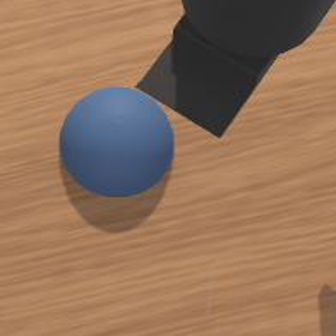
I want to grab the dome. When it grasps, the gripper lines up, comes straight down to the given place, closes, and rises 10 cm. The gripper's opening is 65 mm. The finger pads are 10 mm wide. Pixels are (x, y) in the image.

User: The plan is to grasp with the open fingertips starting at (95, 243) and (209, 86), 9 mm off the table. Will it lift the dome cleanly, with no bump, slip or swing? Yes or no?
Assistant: No
